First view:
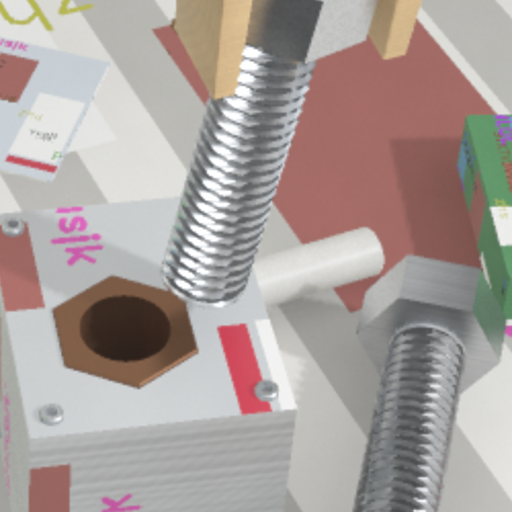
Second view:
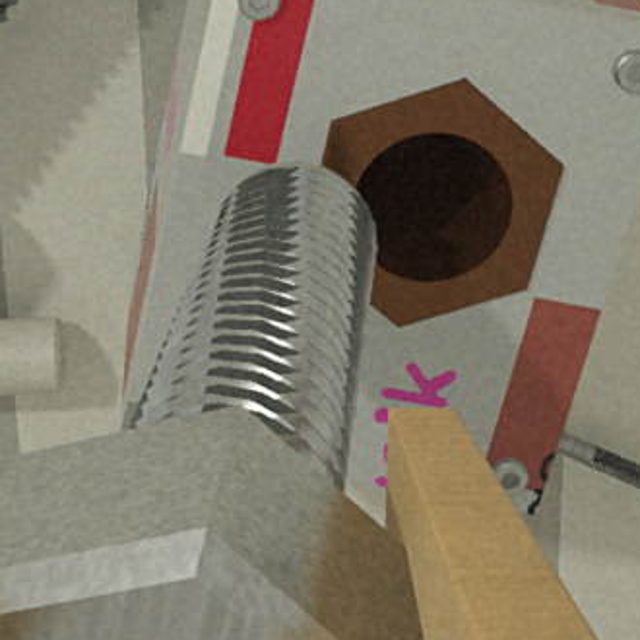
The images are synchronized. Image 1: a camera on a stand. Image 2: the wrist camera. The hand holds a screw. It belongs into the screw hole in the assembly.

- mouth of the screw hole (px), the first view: [125, 328]
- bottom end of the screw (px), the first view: [202, 280]
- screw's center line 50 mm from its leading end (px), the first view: [254, 104]
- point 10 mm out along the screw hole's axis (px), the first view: [126, 296]
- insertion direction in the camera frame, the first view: [-0.05, 0.75, 0.66]
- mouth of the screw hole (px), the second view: [431, 208]
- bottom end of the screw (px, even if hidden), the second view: [296, 233]
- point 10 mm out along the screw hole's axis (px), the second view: [445, 238]
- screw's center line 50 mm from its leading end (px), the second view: [240, 442]
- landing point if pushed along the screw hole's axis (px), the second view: [290, 205]
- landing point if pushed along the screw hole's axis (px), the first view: [199, 309]
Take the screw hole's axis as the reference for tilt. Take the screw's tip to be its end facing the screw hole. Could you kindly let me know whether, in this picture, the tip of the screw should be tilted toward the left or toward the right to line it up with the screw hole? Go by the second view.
The tip should be tilted toward the left.
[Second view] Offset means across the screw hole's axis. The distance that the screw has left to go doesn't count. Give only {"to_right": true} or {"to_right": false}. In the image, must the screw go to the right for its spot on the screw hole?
{"to_right": true}
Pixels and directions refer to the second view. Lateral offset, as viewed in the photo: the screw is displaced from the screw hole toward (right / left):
Left
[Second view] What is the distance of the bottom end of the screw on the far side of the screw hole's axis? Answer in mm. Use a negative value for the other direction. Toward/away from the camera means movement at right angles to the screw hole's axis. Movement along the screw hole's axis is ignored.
-6.2
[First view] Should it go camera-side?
Yes.
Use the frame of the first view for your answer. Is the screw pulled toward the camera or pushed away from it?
pushed
